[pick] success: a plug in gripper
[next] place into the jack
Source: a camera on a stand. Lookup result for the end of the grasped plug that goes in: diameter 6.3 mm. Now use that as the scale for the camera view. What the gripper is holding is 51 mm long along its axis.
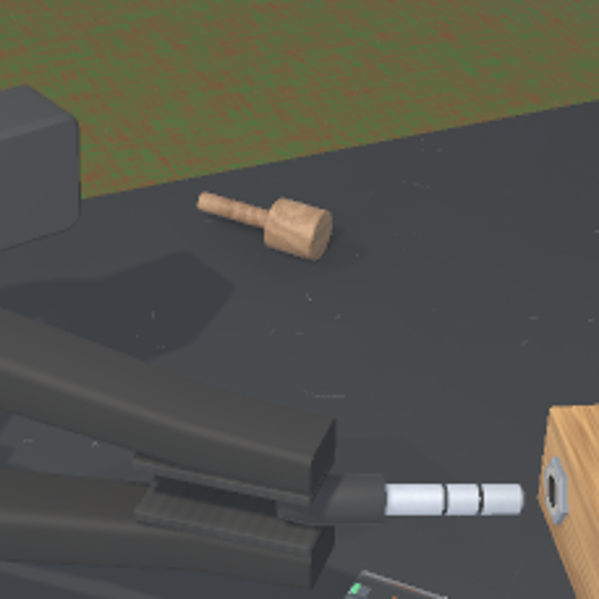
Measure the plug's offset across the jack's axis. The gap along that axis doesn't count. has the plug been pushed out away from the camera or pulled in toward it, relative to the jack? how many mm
pushed out away from the camera, 4.9 mm
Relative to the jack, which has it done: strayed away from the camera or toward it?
away
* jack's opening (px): (552,491)
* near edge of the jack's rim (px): (556,490)
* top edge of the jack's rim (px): (550,474)
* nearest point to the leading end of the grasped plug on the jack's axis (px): (526,492)
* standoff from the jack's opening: 5.4 mm
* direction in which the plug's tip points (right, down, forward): [0.96, 0.05, 0.28]
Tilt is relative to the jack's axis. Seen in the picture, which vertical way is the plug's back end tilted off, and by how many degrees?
Up, 4°
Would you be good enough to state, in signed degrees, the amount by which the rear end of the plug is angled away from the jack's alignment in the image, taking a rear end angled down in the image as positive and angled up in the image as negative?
-4°
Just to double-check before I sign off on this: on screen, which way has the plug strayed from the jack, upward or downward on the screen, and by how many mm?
Downward, 1.1 mm
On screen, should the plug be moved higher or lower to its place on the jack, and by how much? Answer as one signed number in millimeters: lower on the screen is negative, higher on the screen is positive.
+1.1 mm
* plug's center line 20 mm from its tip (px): (427,499)
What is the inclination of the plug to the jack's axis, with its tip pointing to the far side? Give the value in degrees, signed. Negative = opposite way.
3
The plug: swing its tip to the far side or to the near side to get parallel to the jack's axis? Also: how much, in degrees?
3 deg to the near side
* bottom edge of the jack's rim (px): (553,507)
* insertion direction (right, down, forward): [0.97, -0.03, 0.24]
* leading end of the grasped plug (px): (521,498)
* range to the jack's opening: 44.0 cm
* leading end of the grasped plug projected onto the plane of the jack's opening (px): (546,497)
